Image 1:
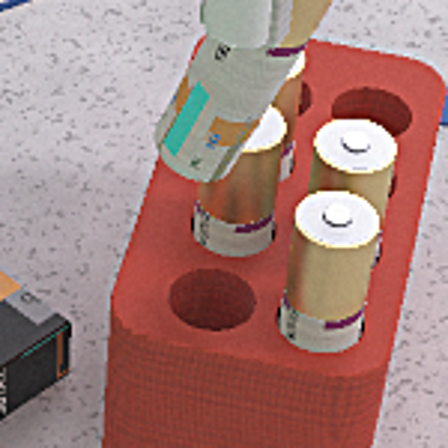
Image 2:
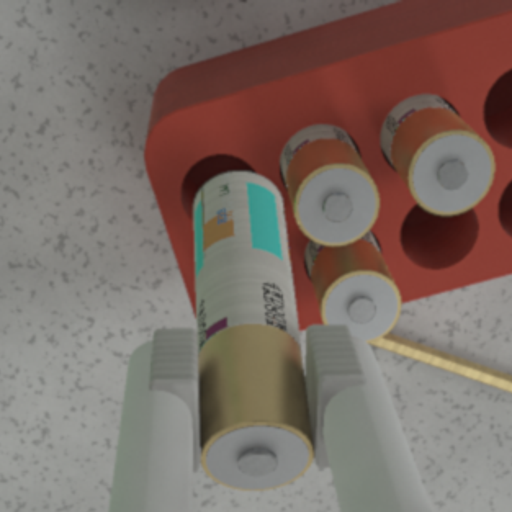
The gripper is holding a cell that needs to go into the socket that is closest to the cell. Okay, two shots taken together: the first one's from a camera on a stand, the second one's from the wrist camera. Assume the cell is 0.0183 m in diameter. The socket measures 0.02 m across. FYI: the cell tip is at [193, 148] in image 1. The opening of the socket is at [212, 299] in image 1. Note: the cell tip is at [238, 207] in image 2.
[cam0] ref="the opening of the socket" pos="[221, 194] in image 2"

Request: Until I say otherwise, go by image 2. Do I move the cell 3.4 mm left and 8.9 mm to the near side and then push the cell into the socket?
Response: No. That move goes the wrong way. Tilt the cell's back end 19 deg to the near side, pivoting on its tip. Move the cell 3.4 mm left and 8.9 mm to the far side. Then push it straight in.
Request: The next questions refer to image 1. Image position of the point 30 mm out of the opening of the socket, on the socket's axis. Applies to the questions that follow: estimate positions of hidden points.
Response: [222, 198]
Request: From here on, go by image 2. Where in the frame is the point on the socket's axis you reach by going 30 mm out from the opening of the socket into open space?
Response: [224, 237]
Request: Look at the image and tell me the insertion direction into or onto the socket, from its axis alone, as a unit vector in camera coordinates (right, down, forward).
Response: [-0.04, -0.49, 0.87]
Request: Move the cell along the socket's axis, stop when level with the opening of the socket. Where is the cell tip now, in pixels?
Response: [231, 157]
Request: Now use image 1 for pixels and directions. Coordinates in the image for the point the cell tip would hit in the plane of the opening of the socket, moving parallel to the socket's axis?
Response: [181, 277]
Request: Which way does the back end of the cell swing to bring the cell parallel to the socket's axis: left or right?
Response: left
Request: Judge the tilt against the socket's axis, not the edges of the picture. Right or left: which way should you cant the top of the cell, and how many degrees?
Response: Left, 18 degrees
